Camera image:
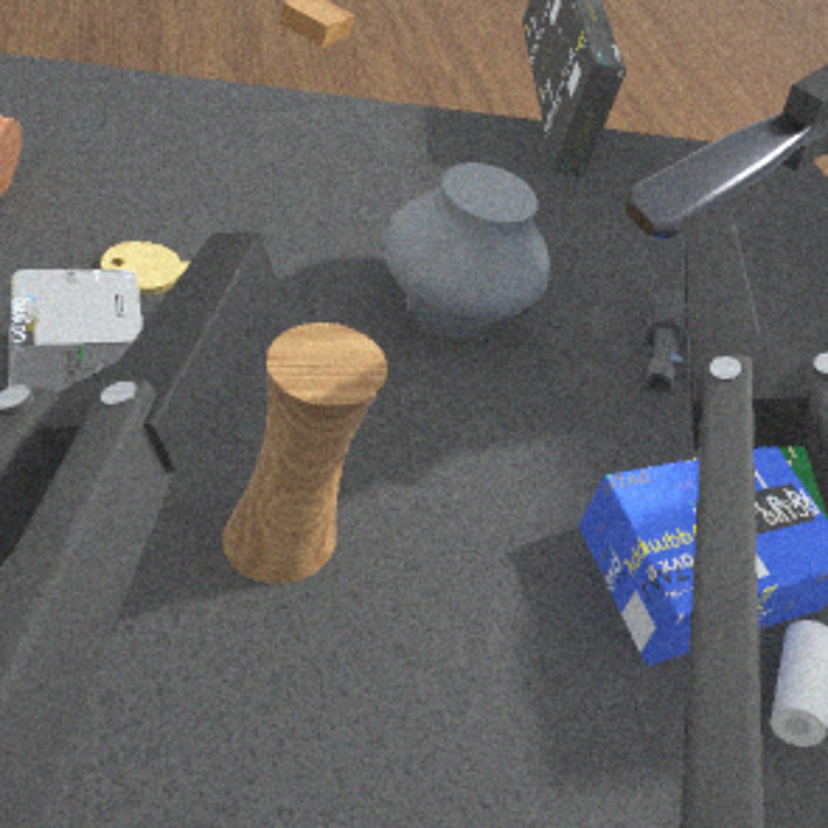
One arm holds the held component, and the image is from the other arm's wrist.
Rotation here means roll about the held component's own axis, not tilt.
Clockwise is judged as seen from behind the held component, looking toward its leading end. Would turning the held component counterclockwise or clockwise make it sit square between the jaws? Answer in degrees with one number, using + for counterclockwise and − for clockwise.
-15.2
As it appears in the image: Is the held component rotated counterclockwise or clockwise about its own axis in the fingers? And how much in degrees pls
15.2 deg clockwise
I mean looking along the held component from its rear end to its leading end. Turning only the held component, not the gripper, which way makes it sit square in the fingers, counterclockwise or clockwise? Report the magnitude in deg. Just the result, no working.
15.2 deg clockwise
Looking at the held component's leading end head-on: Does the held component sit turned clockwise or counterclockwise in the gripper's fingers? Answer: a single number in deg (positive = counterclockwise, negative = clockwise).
-15.2
